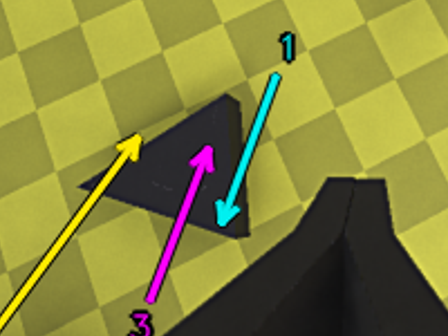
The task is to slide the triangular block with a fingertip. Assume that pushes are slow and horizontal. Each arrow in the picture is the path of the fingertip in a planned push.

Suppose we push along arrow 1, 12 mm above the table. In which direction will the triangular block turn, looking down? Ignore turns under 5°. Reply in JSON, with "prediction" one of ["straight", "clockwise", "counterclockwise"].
{"prediction": "clockwise"}
